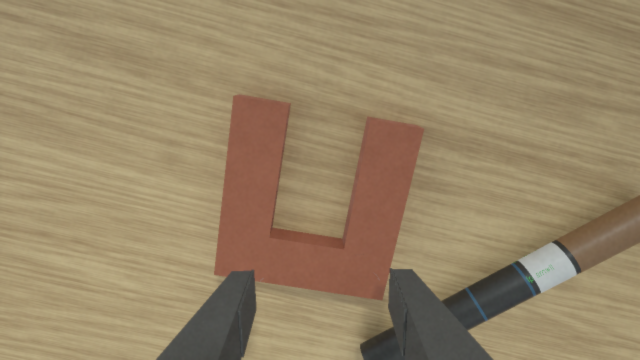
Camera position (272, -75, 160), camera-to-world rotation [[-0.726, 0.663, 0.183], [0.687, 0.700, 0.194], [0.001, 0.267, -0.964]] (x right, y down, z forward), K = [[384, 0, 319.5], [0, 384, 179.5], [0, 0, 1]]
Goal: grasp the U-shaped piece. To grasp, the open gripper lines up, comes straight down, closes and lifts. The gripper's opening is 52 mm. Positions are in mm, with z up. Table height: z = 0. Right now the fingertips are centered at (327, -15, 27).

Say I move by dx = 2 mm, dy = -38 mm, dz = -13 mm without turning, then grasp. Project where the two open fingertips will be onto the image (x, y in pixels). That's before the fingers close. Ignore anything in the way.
(188, 214) and (317, 213)

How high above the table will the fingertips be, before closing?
14 mm

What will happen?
The fingers miss it, and close on air.

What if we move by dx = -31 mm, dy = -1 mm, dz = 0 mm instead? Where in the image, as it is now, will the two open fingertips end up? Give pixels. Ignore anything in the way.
(310, 237) and (449, 235)

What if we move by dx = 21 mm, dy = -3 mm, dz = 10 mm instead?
(205, 332) and (344, 331)

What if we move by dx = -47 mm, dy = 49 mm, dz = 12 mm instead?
(436, 316) and (580, 314)
